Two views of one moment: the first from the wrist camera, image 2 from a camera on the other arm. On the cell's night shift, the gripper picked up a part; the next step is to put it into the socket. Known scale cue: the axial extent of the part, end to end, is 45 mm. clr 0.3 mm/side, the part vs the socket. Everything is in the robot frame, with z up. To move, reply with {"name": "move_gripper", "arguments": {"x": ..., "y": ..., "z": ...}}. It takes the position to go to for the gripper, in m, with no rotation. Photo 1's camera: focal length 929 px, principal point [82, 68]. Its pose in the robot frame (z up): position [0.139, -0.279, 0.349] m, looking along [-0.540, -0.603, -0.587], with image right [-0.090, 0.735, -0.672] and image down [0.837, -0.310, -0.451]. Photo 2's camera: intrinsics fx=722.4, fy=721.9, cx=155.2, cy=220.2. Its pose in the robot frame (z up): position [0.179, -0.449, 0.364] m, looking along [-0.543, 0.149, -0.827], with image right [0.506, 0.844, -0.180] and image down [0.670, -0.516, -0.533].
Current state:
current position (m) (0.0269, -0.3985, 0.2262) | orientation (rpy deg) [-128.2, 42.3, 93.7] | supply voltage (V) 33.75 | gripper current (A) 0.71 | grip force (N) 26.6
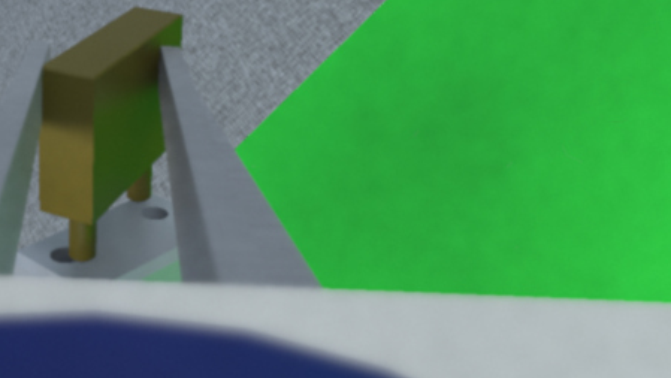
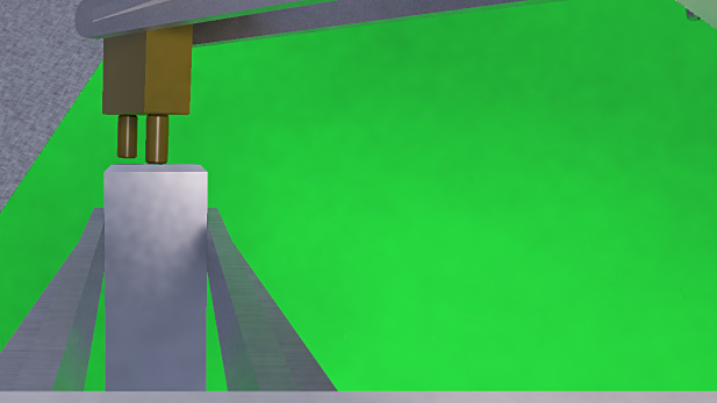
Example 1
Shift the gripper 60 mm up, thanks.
{"name": "move_gripper", "arguments": {"x": 0.0269, "y": -0.3985, "z": 0.2862}}

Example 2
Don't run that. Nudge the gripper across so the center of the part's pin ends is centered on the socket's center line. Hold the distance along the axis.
{"name": "move_gripper", "arguments": {"x": 0.0286, "y": -0.3975, "z": 0.2272}}
